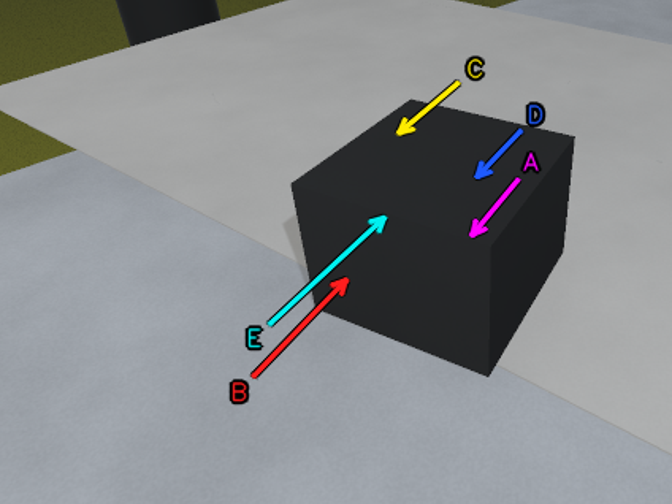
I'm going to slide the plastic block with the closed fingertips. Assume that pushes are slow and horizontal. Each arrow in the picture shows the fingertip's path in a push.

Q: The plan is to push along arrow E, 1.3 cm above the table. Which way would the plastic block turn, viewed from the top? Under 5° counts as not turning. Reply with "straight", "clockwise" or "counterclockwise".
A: clockwise
